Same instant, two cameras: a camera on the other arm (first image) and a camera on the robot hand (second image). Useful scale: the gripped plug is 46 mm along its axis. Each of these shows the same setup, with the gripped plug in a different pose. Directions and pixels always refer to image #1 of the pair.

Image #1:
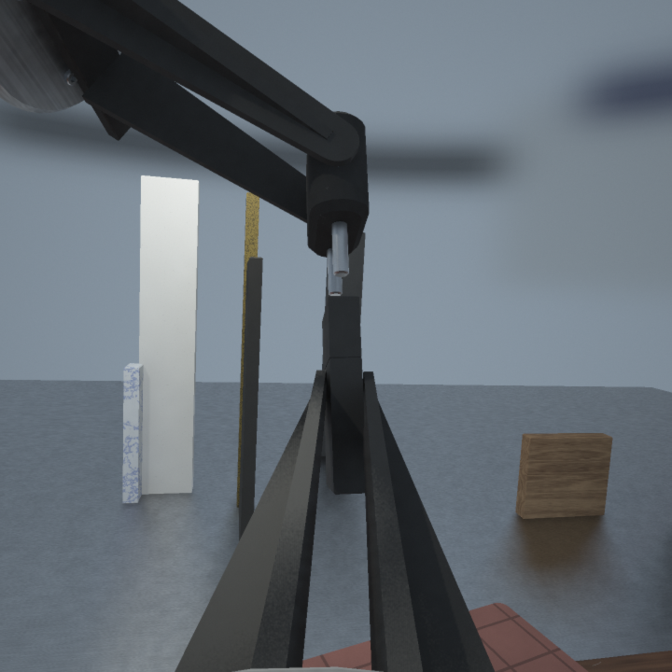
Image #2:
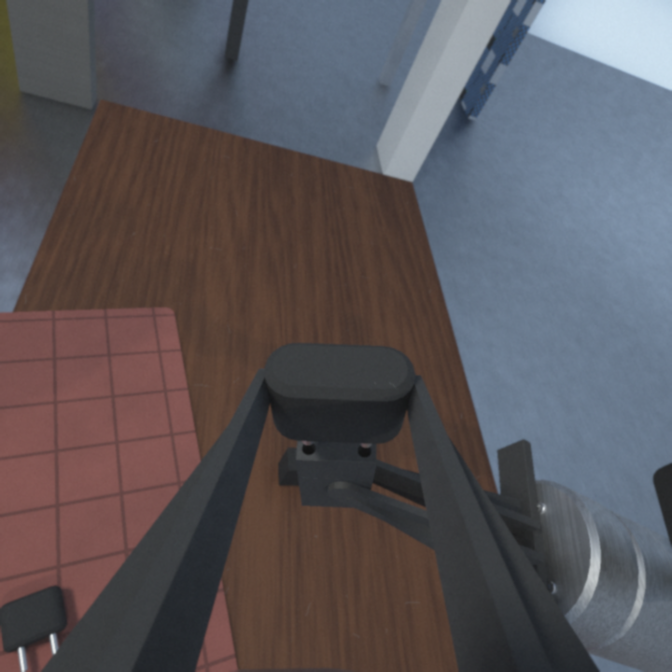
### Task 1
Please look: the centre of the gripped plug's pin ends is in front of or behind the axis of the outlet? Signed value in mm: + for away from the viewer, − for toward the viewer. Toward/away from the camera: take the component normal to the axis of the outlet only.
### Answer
0
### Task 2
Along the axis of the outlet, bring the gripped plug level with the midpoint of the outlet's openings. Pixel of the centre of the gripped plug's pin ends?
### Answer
(338, 309)

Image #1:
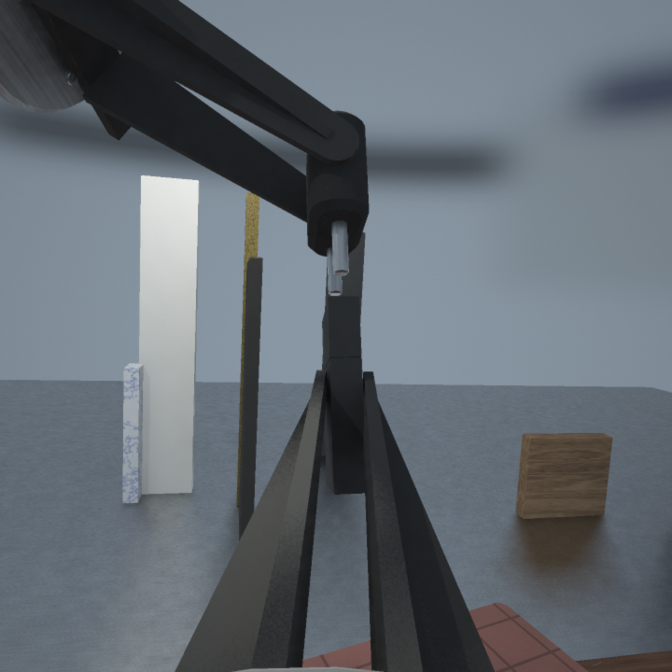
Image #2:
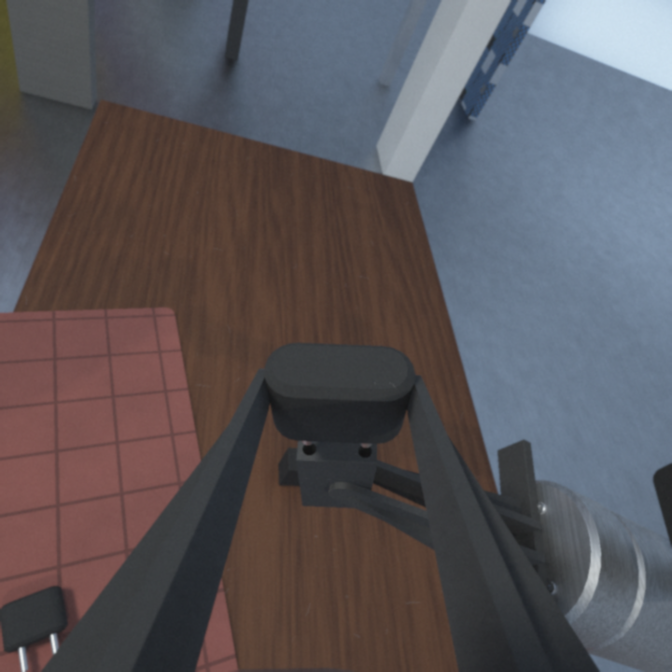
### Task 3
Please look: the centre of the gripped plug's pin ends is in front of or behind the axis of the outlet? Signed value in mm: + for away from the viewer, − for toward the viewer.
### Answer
0
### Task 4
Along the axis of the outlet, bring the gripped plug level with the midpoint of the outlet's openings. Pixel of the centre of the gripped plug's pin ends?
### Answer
(338, 309)

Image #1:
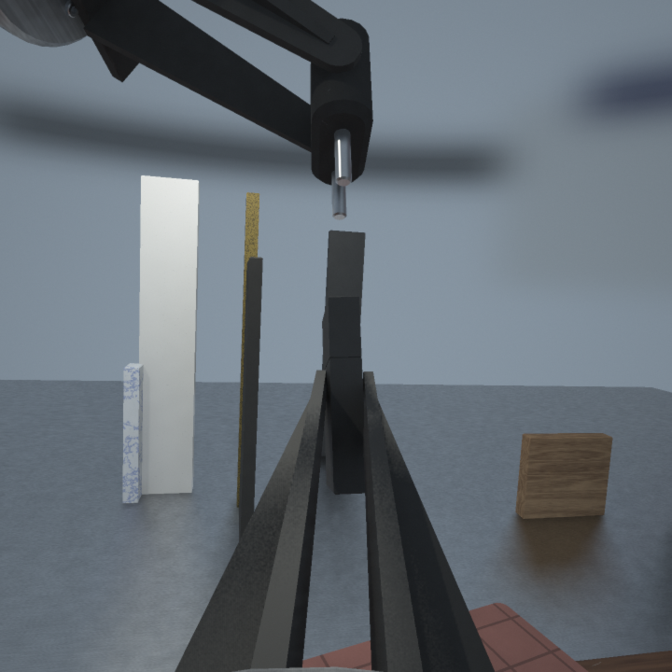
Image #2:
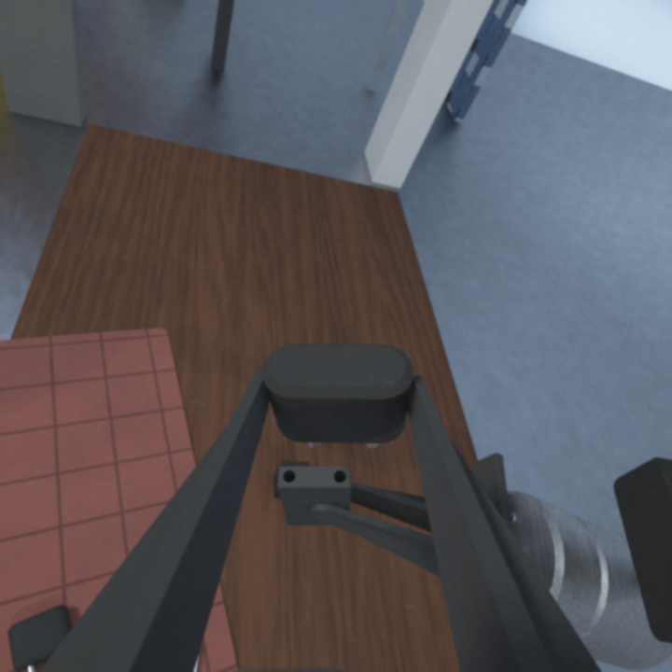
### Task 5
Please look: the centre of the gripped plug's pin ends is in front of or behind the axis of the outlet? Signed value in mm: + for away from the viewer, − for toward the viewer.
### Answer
-10
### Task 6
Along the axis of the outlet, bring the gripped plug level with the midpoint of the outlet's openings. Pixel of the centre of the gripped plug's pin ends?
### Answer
(345, 299)

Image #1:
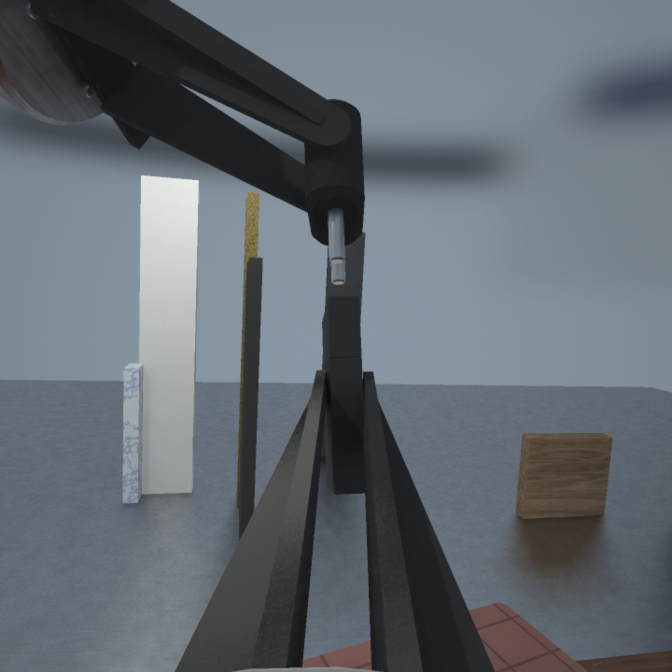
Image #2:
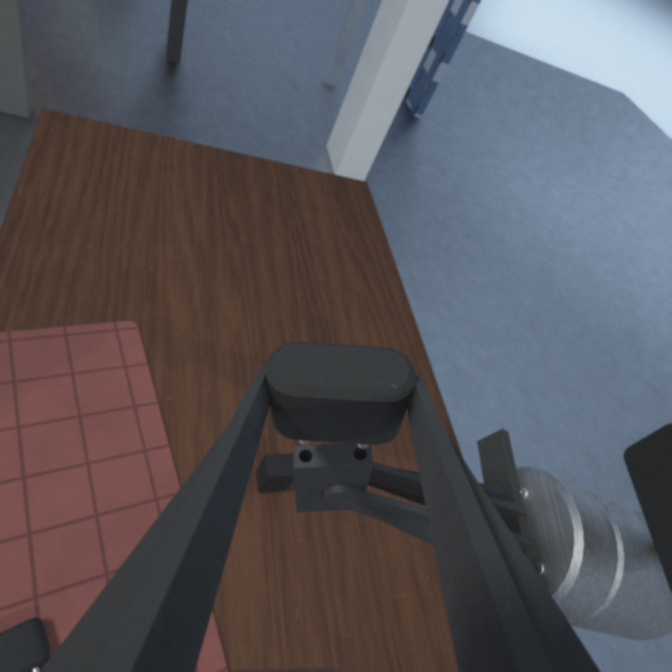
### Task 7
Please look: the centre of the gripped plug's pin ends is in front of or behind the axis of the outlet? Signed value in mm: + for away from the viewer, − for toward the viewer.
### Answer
0
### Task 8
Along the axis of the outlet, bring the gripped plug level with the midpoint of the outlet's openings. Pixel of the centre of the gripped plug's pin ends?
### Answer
(339, 309)

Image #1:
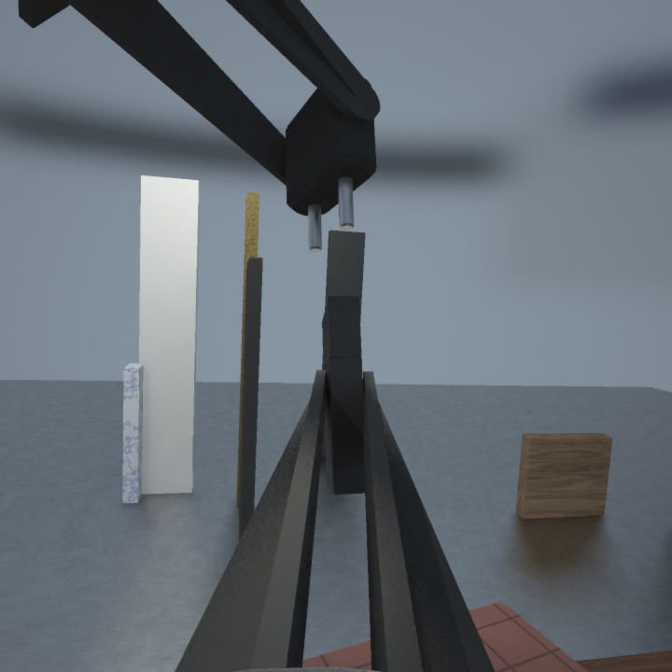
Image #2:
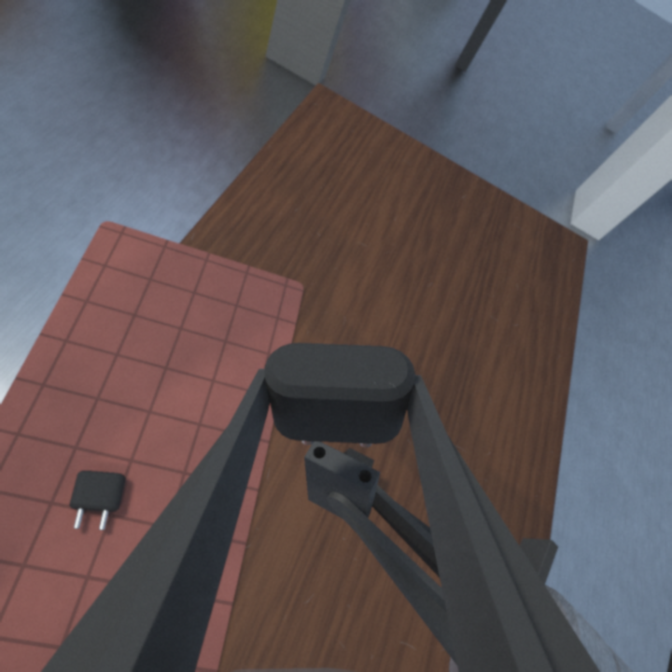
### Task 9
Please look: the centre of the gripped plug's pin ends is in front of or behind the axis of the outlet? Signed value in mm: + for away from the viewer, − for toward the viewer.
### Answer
1
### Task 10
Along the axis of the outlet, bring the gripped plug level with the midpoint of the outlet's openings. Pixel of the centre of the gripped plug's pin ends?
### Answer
(332, 310)

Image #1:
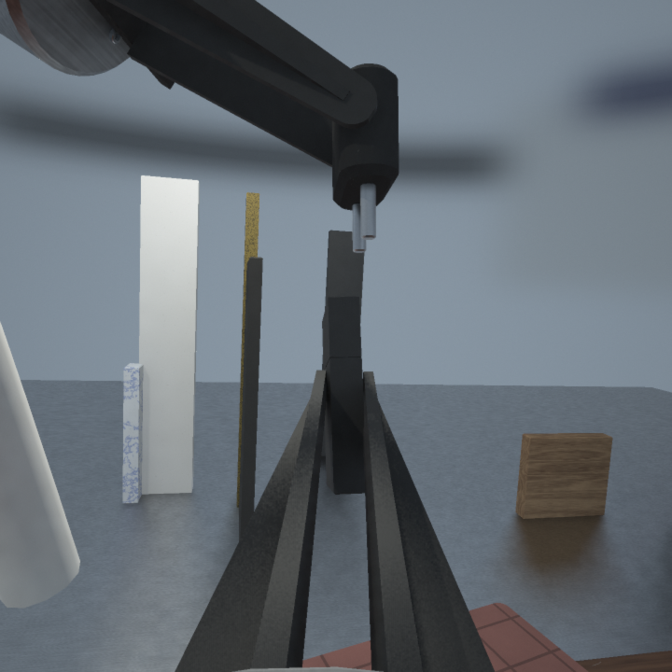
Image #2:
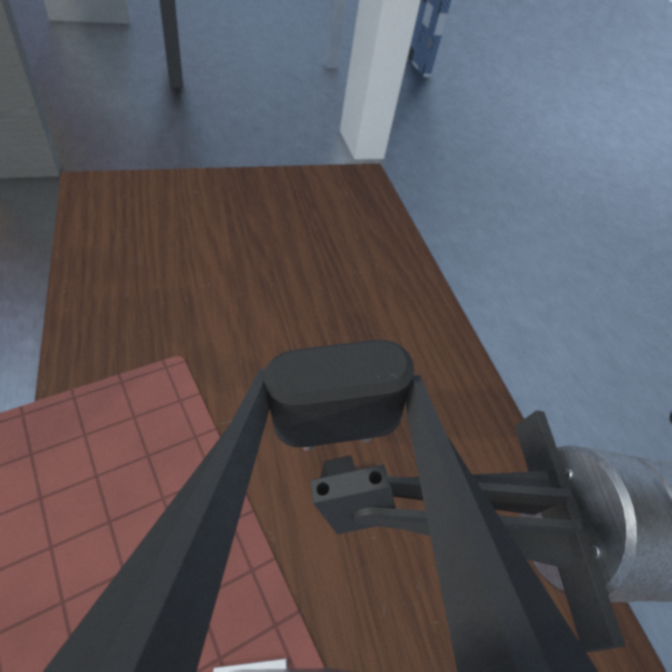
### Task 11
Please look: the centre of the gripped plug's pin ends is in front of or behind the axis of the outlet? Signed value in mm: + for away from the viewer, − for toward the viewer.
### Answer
1
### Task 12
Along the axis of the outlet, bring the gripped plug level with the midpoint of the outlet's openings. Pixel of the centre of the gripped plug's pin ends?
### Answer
(366, 308)
